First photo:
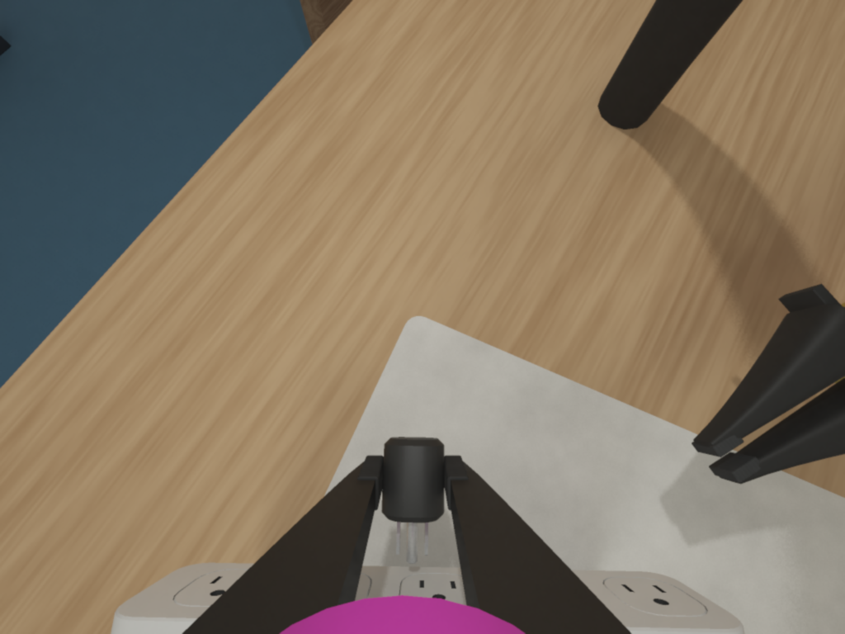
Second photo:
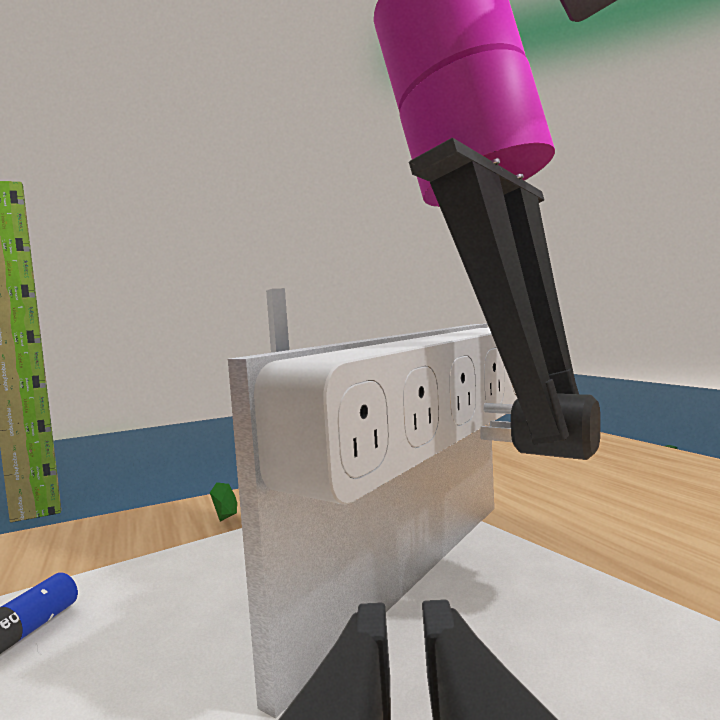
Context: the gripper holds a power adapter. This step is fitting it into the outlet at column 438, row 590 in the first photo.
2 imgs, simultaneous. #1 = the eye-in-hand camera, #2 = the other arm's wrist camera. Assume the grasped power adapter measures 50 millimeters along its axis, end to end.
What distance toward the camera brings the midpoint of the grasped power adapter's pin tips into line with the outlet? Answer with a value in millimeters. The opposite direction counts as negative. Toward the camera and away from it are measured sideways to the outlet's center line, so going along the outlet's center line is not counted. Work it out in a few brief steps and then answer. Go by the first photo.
The first photo: leading end at (411, 557), outlet at (438, 590)
The second photo: leading end at (485, 419), outlet at (463, 390)
Let g be the gap along the axis, d the offset away from the first photo's camera, and s the offset to the right in the first photo
s ≈ -11.0 mm
In the first photo it looks 11.3 mm out along the axis: 0.93 g + 0.37 d + 0.01 s = 11.3
In the second photo it looks 13.9 mm across the axis (down is positive): 0.99 d + 0.15 s = 13.9
Solving: g = 6.0 mm, d = 15.7 mm
Answer: 15.7
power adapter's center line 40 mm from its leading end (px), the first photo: (413, 460)
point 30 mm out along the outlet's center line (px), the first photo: (438, 506)
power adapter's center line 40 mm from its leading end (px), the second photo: (571, 425)
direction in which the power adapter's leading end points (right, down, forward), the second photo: [-0.82, 0.00, 0.57]
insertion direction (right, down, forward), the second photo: [-0.82, 0.00, 0.57]
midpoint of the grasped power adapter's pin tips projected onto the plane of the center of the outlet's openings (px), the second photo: (473, 418)
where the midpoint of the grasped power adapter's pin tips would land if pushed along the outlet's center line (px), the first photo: (411, 572)
